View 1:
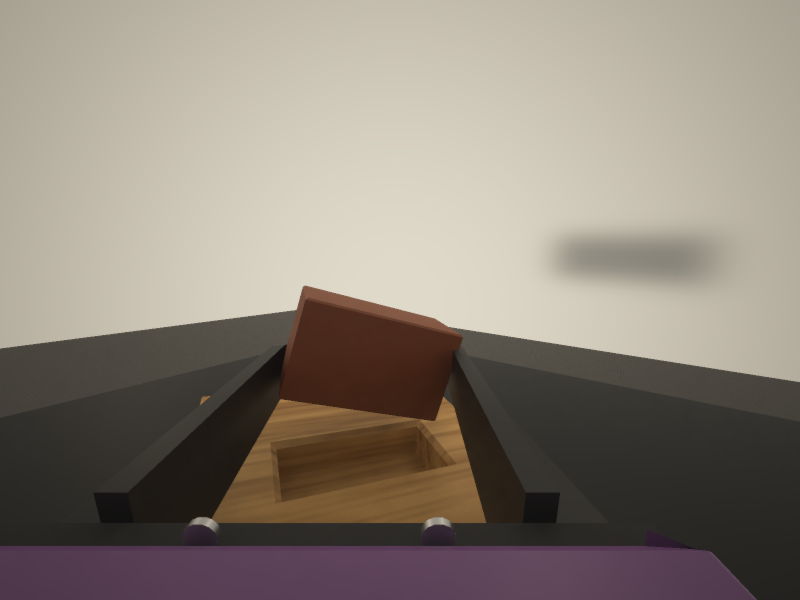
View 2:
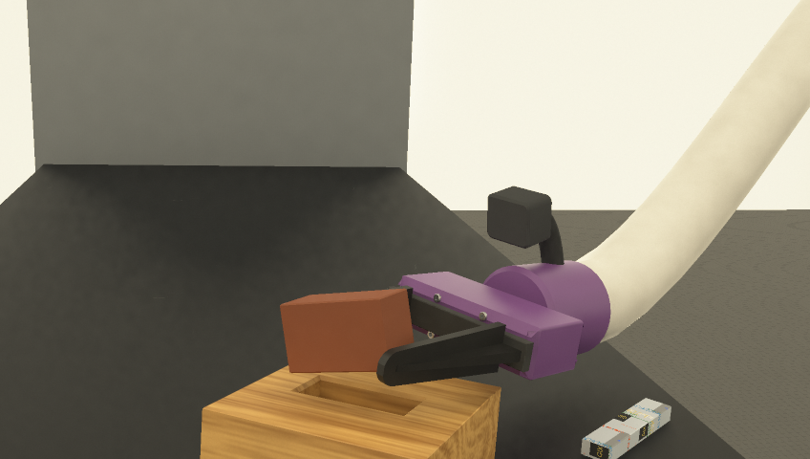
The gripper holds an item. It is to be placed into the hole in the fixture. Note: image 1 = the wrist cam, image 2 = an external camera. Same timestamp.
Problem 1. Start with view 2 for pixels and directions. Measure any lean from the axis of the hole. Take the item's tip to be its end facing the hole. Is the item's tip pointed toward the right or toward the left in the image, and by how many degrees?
Toward the right, 12.0°
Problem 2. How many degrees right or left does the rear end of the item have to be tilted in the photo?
12.0° right.
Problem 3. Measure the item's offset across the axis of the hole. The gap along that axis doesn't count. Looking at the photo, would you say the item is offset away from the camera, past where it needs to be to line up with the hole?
No
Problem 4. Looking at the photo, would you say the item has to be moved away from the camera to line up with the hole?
Yes
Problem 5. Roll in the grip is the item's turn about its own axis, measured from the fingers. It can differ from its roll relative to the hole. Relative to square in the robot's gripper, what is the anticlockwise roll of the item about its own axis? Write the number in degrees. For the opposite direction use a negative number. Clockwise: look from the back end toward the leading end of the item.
17.2
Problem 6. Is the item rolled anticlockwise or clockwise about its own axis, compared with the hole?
clockwise
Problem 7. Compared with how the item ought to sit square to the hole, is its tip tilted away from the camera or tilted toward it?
Toward it
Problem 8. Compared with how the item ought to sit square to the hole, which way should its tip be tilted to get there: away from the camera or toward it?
Away from the camera
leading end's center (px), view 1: (356, 395)
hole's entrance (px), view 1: (362, 452)
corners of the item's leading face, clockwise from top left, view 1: (282, 369), (411, 391), (432, 421), (280, 399)
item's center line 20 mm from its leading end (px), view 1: (370, 346)
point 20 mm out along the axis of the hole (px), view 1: (365, 402)
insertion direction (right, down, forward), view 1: [-0.08, 0.98, 0.21]
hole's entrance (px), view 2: (359, 394)
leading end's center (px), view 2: (352, 365)
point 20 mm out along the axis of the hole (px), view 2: (362, 355)
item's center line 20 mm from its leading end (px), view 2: (346, 325)
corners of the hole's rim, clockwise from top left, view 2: (295, 390), (320, 376), (422, 397), (401, 414)
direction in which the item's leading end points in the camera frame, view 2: [0.14, 0.99, 0.06]
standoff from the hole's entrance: 17.7 mm
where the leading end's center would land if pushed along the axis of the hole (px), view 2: (350, 400)
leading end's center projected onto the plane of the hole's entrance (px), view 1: (353, 436)
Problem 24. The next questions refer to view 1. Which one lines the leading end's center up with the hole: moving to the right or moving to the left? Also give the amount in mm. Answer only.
3.5 mm right
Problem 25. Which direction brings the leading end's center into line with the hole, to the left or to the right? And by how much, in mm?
3.5 mm right
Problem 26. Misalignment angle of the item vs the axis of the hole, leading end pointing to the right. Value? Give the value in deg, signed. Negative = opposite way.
-12.7
